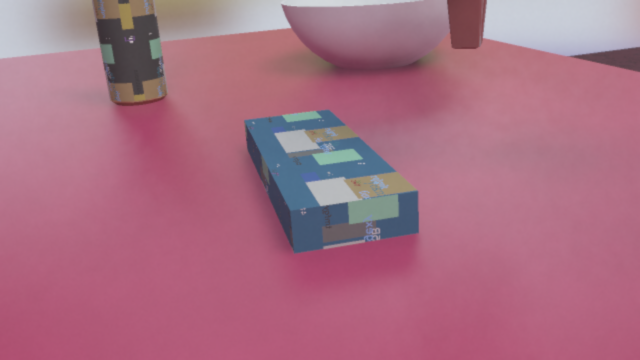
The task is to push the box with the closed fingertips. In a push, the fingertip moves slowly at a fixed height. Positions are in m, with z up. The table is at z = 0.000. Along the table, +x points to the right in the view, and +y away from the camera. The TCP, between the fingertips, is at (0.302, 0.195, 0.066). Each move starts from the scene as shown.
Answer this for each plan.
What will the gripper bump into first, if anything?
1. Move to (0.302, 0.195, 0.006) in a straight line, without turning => Nothing
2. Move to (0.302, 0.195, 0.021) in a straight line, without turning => Nothing
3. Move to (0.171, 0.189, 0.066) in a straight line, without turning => Nothing
